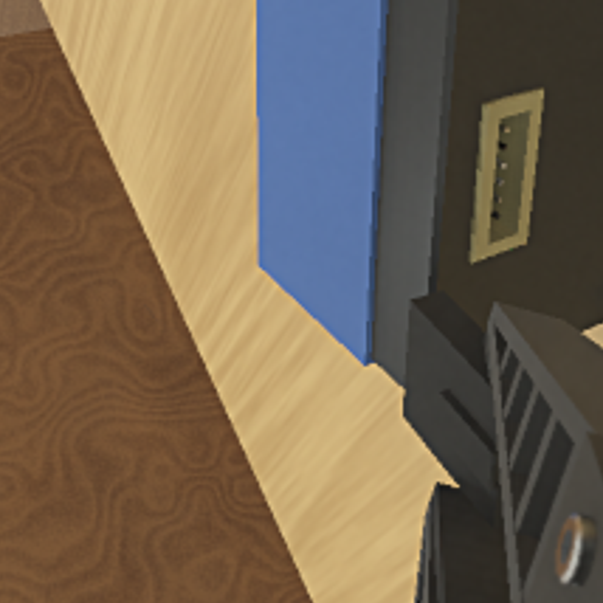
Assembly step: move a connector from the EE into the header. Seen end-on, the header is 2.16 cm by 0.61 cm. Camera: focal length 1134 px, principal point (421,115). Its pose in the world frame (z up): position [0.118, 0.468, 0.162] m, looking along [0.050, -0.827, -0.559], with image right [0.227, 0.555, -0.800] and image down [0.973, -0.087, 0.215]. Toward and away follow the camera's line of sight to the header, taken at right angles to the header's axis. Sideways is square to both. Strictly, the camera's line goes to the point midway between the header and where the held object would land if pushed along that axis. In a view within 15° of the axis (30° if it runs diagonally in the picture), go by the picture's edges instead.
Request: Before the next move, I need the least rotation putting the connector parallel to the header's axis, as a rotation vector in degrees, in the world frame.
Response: [-6, 3, 0]
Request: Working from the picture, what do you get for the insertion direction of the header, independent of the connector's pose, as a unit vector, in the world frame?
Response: [-0.46, -0.89, 0.00]
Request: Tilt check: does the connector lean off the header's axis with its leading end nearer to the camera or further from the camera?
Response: further
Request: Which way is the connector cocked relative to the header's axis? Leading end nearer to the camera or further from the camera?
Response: further
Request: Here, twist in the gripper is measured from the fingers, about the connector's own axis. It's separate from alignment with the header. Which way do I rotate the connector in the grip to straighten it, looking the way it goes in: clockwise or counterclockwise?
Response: clockwise
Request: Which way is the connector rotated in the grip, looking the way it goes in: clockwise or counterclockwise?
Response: counterclockwise
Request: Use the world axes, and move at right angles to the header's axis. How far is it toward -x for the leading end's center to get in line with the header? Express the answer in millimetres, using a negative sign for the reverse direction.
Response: +19.2
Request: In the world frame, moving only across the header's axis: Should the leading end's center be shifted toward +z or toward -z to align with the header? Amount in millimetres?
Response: 18.7 mm -z
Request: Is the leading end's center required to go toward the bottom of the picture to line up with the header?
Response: no
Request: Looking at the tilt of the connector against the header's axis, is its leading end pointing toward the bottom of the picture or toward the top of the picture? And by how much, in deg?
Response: 5 degrees up
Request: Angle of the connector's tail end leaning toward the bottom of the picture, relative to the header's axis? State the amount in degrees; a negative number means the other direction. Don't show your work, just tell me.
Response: +5
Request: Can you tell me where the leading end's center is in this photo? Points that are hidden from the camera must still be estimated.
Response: (421,353)
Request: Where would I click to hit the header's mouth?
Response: (509,178)
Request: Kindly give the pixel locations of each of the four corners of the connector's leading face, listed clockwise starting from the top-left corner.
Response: (408,298), (442,289), (433,404), (401,414)
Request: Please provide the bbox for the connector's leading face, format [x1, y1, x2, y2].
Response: [401, 289, 442, 414]
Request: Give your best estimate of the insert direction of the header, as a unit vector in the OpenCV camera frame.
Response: [-0.60, -0.37, 0.71]
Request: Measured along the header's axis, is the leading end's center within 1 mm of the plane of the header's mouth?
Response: no
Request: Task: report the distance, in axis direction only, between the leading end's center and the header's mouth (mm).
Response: 4.9
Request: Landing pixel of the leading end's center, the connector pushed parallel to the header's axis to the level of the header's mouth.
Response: (401,335)
